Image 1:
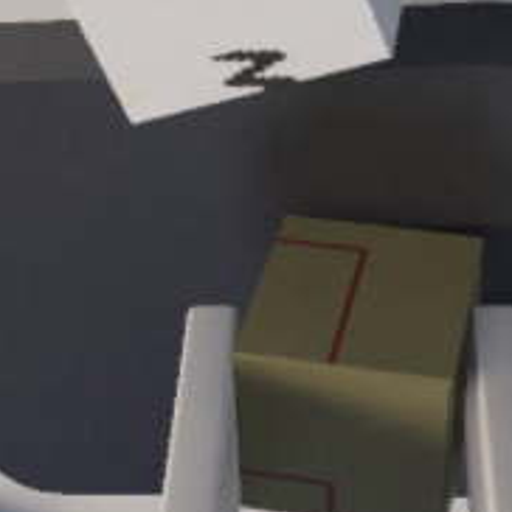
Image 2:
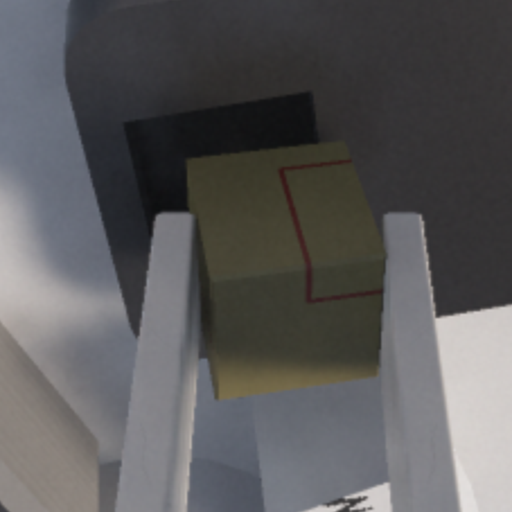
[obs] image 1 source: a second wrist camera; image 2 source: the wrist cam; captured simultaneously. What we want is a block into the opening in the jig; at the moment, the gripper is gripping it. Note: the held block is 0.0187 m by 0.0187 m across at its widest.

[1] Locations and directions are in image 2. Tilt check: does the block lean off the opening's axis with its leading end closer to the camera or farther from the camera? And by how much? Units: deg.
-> 1° closer
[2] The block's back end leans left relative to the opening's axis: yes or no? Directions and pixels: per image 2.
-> no
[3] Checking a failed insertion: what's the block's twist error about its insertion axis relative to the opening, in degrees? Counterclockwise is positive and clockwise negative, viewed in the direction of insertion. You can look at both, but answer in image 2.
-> -7°
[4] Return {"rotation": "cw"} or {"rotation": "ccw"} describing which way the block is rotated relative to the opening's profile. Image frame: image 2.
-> {"rotation": "cw"}
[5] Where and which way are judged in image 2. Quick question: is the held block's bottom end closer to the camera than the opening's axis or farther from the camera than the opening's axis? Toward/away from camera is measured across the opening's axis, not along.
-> farther
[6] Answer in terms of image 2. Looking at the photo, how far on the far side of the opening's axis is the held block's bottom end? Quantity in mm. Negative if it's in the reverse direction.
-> +4
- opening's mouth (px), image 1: (424, 315)
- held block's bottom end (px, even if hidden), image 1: (382, 300)
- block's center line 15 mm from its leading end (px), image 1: (353, 406)
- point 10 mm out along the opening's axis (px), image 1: (415, 385)
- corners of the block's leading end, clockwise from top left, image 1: (290, 216), (478, 238), (470, 381), (294, 358)
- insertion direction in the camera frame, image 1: [0.12, -0.55, 0.82]
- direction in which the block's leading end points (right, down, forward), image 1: [0.19, -0.53, 0.82]
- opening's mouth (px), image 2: (231, 180)
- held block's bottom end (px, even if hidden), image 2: (266, 208)
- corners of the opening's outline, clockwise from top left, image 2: (122, 122), (312, 90), (331, 234), (156, 264)
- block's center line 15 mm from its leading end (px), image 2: (289, 295)
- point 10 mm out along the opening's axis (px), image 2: (238, 235)
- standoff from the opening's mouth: 2 mm
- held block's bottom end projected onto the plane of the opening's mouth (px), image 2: (264, 198)
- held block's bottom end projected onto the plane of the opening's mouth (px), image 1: (384, 287)
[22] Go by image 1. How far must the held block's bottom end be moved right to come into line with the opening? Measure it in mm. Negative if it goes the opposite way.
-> +4
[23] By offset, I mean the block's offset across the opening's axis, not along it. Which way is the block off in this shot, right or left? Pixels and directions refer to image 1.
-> It's off to the left.
